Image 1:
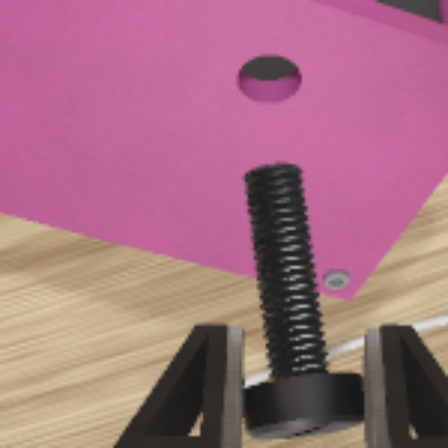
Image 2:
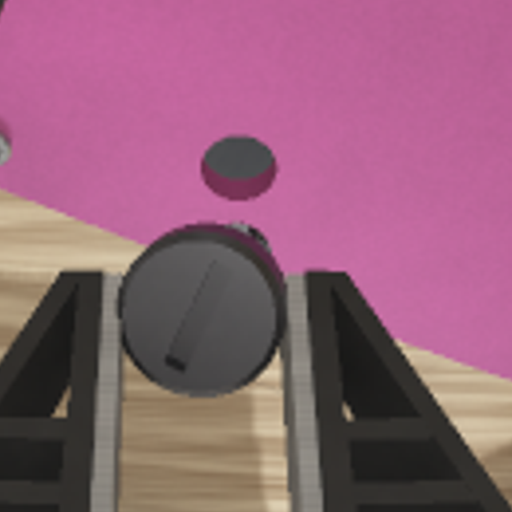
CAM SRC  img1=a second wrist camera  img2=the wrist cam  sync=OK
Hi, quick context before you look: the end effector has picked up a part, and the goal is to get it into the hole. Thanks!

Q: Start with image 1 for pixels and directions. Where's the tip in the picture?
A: (272, 172)

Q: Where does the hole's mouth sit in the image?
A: (269, 79)

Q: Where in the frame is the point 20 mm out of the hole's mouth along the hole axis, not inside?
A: (272, 180)

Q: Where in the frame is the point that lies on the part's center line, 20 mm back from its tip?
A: (292, 321)

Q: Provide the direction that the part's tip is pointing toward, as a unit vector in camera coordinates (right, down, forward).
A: [-0.13, -0.92, 0.36]

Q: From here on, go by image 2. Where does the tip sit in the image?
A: (237, 256)

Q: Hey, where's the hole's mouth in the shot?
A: (238, 168)

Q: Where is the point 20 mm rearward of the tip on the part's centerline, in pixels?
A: (217, 288)

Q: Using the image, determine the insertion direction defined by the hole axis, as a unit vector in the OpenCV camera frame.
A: [0.03, -0.41, 0.91]

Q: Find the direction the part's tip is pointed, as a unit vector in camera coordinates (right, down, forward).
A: [0.13, 0.01, 0.99]

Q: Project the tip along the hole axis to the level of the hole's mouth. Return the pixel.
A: (239, 169)

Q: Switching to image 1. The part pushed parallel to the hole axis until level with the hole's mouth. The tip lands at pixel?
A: (269, 78)

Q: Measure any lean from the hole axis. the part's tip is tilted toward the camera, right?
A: yes

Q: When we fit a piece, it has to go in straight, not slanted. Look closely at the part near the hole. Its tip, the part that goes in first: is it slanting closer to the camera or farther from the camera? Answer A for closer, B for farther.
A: A

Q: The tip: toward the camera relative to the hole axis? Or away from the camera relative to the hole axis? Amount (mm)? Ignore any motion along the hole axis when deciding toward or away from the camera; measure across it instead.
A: toward, 0.2 mm

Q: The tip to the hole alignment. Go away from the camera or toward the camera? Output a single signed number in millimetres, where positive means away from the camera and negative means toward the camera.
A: 0.2

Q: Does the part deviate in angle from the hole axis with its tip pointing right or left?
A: left

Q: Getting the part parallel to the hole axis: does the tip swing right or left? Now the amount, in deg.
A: right, 5 degrees
